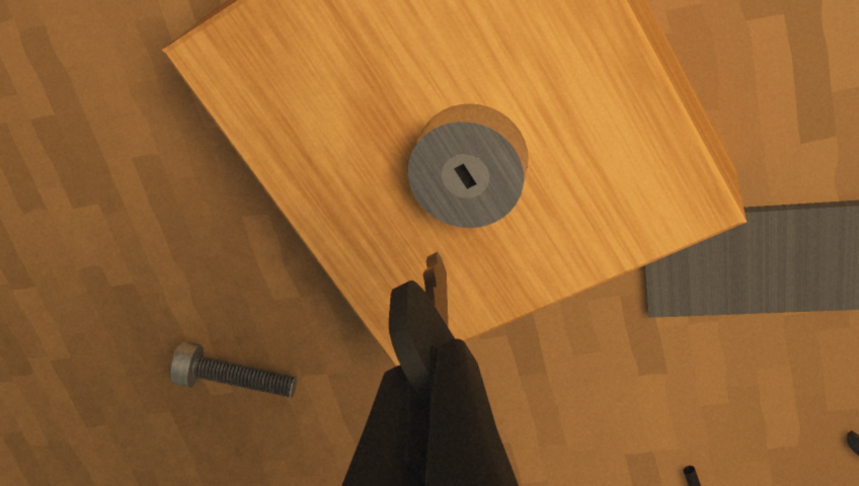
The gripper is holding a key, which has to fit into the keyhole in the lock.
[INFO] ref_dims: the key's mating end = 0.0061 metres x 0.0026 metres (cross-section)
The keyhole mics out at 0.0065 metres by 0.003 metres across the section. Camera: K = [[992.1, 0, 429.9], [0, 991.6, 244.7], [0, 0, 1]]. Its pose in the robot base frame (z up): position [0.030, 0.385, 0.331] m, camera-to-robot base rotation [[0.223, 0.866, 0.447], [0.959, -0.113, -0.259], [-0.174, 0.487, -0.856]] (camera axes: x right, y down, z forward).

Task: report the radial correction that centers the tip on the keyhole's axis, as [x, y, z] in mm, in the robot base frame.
[0.2, 0.8, 0.0]
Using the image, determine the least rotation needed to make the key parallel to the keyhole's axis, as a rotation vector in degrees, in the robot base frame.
[11, 2, 0]
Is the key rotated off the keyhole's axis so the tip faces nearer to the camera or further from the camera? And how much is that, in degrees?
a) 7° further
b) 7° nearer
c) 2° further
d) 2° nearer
a
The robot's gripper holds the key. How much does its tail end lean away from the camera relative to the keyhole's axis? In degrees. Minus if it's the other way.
-7
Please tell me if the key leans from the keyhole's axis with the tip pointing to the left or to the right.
Left
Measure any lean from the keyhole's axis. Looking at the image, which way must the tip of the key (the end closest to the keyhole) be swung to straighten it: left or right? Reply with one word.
right
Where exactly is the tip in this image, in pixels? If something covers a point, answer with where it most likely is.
(434, 257)
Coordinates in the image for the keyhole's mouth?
(465, 176)
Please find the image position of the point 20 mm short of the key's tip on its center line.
(434, 301)
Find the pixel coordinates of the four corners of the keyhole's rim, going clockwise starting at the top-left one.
(453, 168), (463, 163), (477, 184), (467, 189)
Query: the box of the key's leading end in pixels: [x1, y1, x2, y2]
[427, 251, 441, 263]
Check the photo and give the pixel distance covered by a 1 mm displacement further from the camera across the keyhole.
3.6
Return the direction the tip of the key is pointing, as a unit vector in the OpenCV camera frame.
[0.00, -0.43, 0.90]
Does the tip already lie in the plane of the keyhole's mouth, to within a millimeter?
No
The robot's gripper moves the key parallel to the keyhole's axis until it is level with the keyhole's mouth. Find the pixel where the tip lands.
(462, 176)
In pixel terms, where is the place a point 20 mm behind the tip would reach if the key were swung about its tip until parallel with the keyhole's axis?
(417, 307)
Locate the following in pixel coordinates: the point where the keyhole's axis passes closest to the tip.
(438, 257)
